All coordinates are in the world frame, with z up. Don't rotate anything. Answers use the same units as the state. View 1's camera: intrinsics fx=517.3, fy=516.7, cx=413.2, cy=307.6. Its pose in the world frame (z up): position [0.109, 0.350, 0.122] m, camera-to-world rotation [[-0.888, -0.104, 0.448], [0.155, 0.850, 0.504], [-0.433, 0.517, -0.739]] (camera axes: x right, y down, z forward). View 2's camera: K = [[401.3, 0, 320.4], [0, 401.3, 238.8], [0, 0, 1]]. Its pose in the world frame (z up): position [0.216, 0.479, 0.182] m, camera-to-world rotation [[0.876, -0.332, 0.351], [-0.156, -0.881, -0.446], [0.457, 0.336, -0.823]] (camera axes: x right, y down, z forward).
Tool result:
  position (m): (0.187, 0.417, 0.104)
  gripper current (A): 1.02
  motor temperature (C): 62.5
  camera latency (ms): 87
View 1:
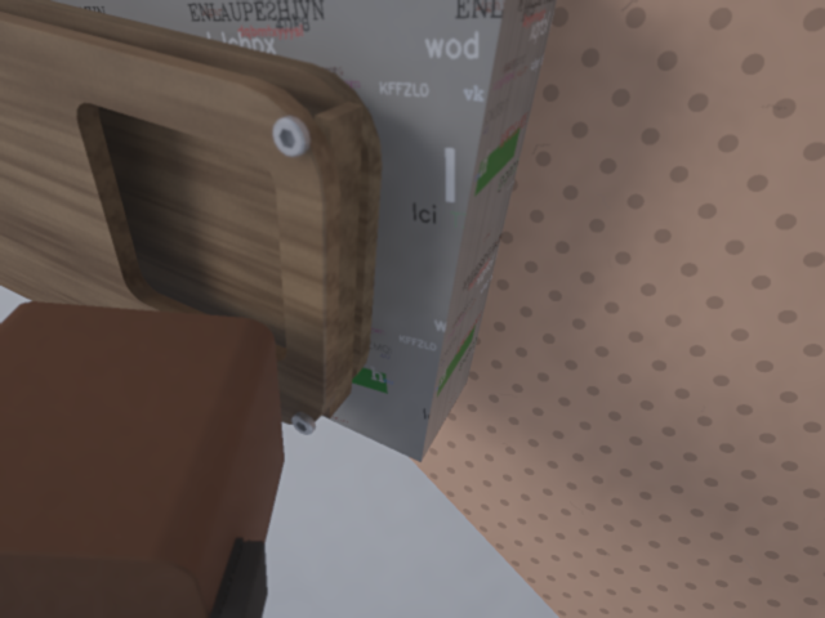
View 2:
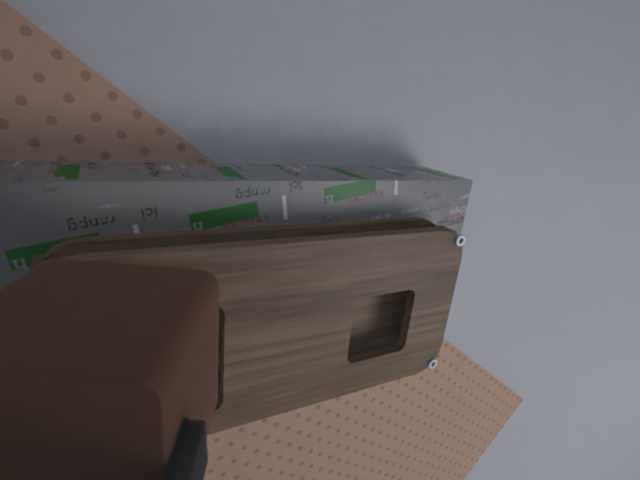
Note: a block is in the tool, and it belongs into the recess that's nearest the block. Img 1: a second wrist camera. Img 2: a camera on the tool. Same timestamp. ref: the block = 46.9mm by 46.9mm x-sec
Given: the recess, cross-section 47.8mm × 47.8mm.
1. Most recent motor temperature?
62.5 C
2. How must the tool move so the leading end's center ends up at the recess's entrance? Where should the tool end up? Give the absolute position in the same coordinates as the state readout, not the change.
(0.186, 0.390, 0.086)
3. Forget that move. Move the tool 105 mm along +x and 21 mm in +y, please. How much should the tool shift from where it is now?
(0.105, 0.021, 0.000)
